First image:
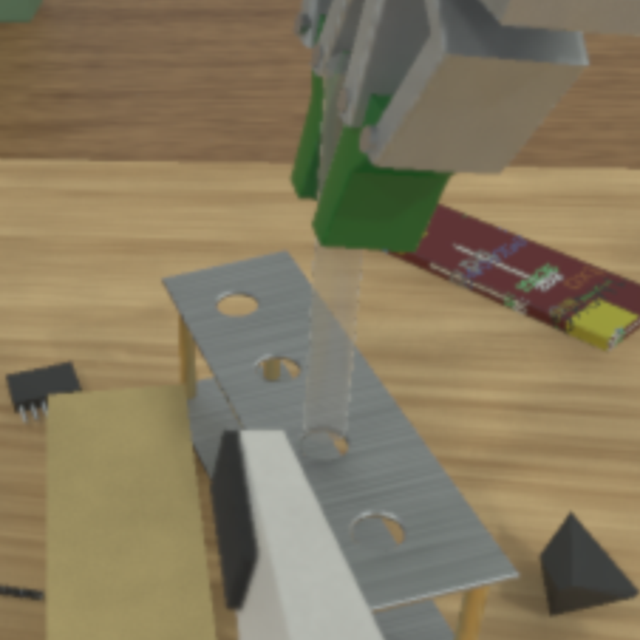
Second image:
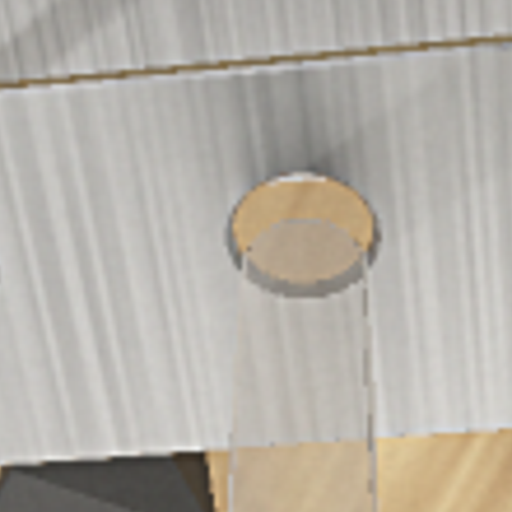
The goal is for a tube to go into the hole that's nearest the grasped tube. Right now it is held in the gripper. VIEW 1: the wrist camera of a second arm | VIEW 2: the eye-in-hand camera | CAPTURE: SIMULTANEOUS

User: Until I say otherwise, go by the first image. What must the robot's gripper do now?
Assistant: It's lined up and straight, so guide it straight in.
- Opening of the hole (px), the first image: (324, 442)
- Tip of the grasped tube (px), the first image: (324, 430)
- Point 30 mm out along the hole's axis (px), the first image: (331, 342)
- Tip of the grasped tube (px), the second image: (305, 264)
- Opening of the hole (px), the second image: (303, 237)
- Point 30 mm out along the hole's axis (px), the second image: (299, 503)
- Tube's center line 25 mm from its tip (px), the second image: (303, 489)
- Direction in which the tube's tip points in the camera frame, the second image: [0.04, -0.53, 0.85]
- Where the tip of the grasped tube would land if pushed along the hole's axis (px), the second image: (305, 236)
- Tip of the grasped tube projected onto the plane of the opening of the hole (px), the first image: (323, 442)
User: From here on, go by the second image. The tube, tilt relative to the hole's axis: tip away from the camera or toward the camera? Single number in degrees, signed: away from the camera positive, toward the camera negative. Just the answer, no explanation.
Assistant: 0
